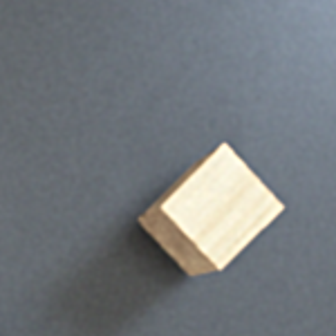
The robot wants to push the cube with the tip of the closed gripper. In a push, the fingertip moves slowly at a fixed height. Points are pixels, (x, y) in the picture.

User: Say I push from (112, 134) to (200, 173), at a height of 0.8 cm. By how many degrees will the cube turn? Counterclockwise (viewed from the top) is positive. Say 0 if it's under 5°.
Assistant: -23
